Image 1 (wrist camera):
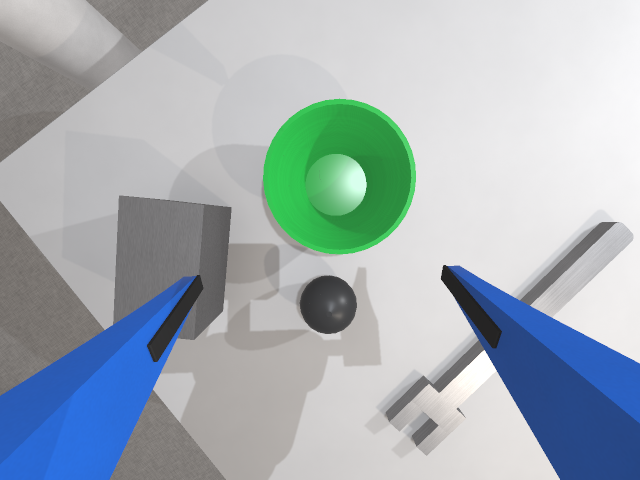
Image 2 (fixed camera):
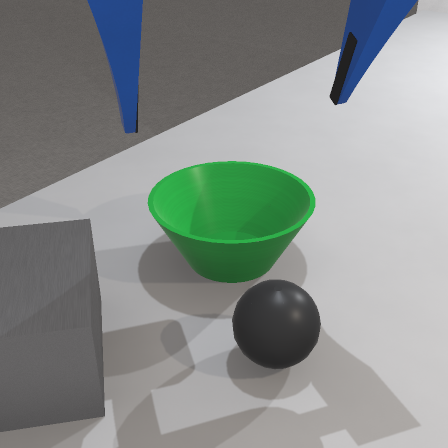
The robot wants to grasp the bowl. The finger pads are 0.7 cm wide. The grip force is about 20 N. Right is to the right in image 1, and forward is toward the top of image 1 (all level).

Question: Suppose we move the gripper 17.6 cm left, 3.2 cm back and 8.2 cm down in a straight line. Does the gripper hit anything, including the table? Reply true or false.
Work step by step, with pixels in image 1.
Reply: Path of the gripper's tip: (321, 276) to (85, 294)
Height above the table: 12.6 cm to 4.4 cm
After 16.0 cm, a finger hits the solid steel block at (193, 292).
Answer: true
